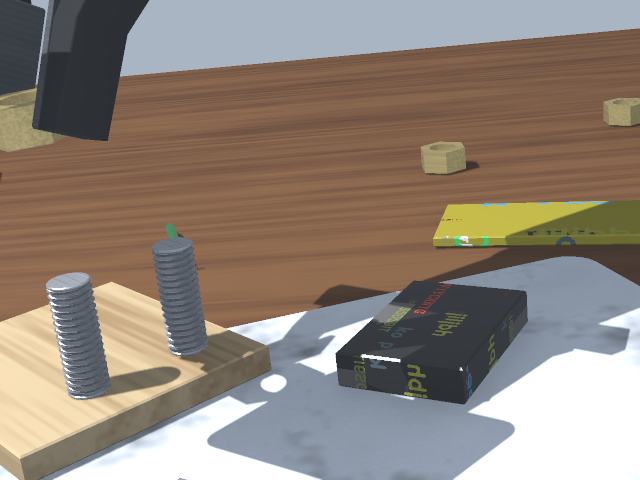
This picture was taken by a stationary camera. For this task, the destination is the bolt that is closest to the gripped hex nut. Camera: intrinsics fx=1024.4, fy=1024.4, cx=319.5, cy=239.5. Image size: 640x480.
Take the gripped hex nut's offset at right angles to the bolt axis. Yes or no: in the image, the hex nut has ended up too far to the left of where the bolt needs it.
Yes
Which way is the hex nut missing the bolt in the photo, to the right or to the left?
It's missing it to the left.
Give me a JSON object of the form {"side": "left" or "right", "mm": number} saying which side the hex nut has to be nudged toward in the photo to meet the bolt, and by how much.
{"side": "right", "mm": 2}
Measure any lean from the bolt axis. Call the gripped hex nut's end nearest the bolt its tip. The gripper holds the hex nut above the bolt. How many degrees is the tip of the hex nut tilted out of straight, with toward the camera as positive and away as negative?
-2°
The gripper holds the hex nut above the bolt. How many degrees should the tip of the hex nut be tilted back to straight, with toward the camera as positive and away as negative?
+2°
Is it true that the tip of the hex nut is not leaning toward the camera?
Yes
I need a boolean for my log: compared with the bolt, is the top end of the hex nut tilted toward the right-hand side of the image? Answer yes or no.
no
